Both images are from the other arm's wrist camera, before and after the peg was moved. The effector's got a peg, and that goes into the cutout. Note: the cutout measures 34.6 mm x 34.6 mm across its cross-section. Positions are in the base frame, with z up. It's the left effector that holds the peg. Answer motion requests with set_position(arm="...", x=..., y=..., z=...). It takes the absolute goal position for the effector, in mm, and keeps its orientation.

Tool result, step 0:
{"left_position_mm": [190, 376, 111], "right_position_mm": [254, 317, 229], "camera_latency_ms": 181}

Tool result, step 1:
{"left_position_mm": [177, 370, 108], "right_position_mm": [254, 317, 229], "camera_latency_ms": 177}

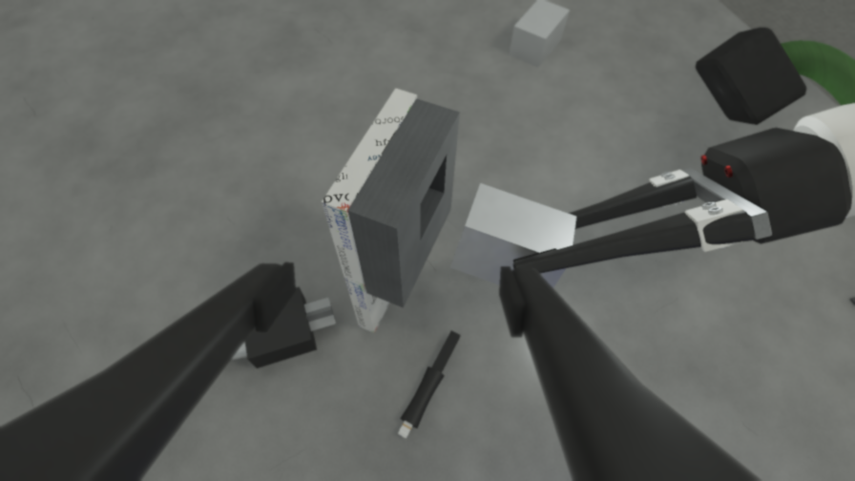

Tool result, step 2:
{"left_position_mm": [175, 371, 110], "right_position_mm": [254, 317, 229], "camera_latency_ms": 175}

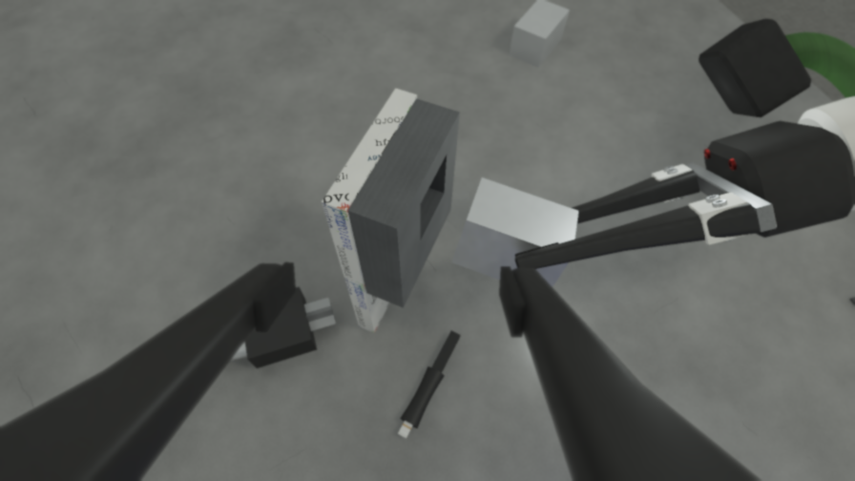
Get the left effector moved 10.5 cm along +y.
set_position(arm="left", x=175, y=476, z=110)

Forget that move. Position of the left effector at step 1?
[177, 370, 108]

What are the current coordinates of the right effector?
[254, 317, 229]
